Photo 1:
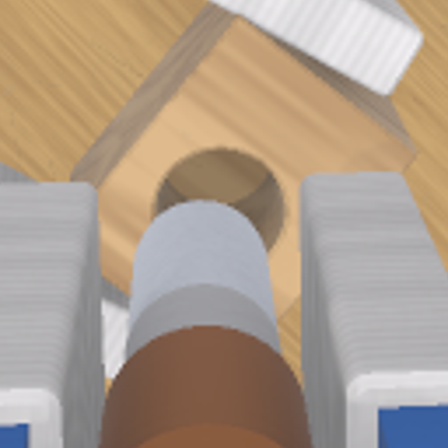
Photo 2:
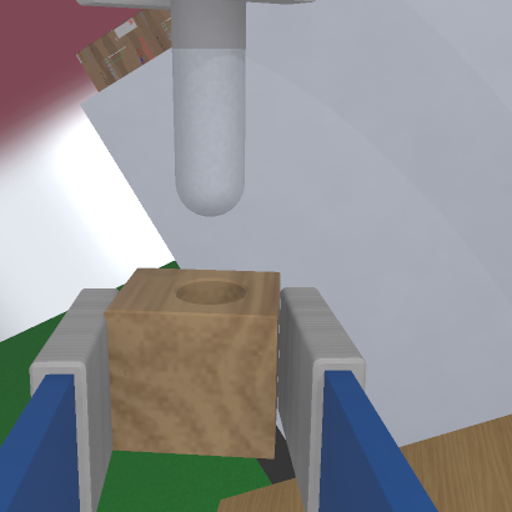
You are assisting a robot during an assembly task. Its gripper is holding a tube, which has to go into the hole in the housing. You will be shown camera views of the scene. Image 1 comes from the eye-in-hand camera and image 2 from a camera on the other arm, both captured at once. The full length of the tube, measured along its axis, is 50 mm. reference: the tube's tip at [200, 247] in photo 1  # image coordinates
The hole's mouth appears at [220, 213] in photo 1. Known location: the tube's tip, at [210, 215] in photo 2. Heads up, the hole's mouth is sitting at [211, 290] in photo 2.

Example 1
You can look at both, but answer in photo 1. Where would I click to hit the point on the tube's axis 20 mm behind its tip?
[202, 336]

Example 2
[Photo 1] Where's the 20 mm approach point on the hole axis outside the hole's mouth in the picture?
[225, 288]

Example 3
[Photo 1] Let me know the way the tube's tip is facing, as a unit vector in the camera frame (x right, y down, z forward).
[-0.09, -0.18, 0.98]

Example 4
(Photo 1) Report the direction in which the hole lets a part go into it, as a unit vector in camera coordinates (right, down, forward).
[-0.09, -0.18, 0.98]

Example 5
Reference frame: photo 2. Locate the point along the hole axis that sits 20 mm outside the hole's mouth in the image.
[210, 167]

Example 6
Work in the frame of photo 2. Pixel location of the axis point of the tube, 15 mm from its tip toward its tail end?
[209, 115]

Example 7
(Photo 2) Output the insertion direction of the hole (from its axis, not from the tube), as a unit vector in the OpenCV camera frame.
[0.00, 0.96, 0.28]

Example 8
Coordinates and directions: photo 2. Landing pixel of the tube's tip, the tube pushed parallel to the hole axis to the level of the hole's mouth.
[211, 295]

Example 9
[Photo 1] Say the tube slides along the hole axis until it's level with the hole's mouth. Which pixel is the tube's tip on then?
[199, 201]

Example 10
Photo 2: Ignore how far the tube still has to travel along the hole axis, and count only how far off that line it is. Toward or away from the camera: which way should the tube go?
Away from the camera

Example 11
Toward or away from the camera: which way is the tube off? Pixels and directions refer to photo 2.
Toward the camera

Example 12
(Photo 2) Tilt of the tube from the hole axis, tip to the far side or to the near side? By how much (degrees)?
0 deg

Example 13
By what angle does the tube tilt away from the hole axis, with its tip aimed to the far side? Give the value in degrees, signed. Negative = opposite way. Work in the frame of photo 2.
0

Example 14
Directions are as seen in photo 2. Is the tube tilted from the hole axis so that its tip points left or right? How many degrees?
0 deg

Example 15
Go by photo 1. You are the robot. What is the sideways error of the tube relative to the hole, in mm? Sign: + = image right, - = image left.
-1.8 mm

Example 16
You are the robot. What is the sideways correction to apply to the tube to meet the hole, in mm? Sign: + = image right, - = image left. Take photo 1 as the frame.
+1.8 mm
